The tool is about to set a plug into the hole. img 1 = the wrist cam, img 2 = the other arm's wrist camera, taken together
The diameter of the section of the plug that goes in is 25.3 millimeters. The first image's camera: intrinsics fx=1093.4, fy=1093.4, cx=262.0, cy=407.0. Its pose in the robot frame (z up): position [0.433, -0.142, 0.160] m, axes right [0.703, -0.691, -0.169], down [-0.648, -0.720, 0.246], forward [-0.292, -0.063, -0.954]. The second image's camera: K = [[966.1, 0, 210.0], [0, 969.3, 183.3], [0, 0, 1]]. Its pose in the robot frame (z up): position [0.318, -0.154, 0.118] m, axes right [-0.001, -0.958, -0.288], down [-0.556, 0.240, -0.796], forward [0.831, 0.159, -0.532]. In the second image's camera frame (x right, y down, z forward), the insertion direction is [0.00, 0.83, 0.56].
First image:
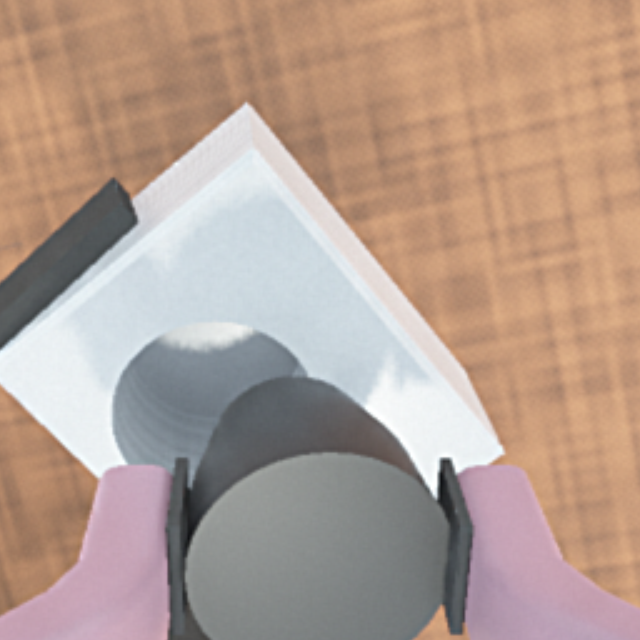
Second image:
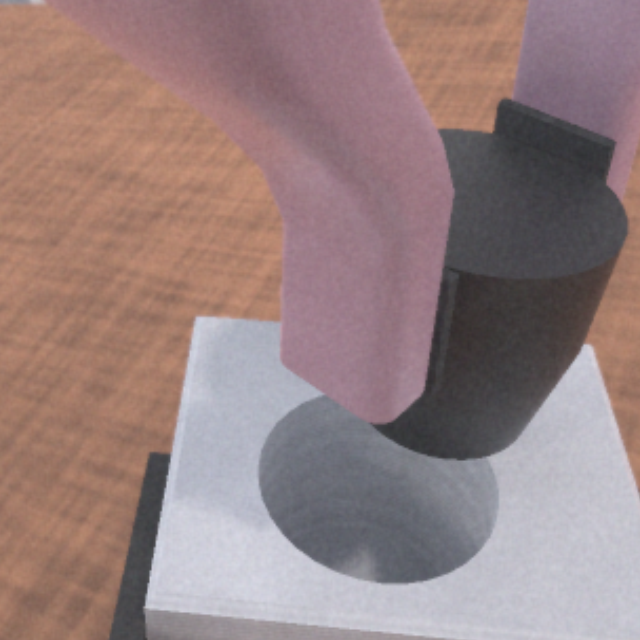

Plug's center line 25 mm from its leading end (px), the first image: x=319, y=567
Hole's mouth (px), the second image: x=376, y=476
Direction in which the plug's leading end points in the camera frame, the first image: [-0.09, -0.44, 0.89]

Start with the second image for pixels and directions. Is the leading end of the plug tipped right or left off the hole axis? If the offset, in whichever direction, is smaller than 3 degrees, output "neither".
neither
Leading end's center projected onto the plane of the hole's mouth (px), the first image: x=287, y=422

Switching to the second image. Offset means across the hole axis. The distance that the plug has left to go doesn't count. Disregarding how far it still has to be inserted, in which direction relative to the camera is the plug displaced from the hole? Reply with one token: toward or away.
away

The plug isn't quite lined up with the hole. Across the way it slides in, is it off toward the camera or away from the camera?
away

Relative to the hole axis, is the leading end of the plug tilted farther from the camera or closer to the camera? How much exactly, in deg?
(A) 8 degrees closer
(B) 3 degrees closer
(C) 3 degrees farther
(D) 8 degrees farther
B
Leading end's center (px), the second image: x=438, y=393
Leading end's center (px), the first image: x=290, y=448
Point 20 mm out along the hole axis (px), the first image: x=214, y=502
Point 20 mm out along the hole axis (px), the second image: x=396, y=340
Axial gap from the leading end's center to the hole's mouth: 6.7 mm
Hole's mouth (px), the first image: x=215, y=418
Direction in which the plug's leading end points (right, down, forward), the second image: [-0.04, 0.85, 0.52]
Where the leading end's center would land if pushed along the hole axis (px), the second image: x=430, y=435
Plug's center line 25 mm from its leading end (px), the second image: x=480, y=201

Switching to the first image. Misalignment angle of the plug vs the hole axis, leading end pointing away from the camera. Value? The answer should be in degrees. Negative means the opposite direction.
0
